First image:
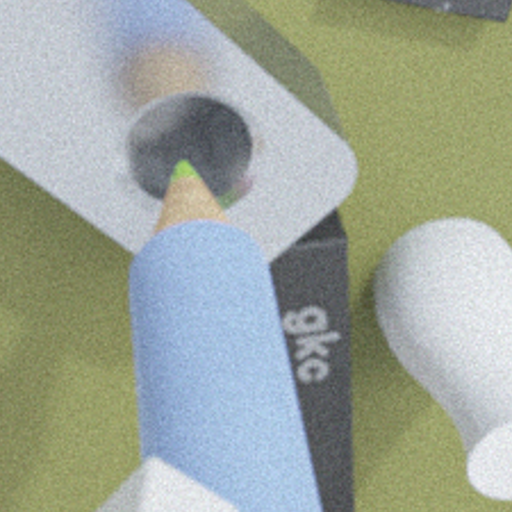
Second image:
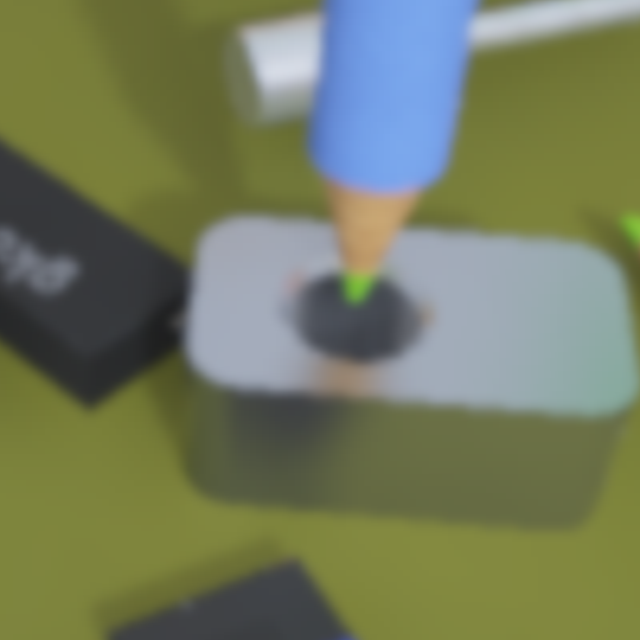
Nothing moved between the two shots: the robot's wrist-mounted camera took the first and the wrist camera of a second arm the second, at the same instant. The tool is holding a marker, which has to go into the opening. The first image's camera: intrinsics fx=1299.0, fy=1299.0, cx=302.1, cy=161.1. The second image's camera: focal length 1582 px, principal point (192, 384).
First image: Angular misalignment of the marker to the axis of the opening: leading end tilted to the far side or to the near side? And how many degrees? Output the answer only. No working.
0 degrees
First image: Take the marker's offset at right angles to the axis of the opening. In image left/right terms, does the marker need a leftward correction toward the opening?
No
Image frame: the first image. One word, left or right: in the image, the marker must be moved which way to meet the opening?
right
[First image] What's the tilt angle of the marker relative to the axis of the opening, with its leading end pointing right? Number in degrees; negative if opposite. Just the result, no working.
1
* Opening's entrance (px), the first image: (190, 157)
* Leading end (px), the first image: (182, 166)
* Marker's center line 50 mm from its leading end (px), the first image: (223, 448)
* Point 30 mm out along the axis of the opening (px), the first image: (219, 302)
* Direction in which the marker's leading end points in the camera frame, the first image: [-0.16, -0.54, 0.82]
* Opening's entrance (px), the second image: (356, 307)
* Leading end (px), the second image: (354, 297)
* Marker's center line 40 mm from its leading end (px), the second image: (396, 19)
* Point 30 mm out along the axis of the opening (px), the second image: (384, 111)
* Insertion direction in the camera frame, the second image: [-0.03, 0.69, 0.72]
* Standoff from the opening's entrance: 0 mm
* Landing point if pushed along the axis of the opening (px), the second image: (354, 298)
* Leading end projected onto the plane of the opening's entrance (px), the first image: (182, 166)
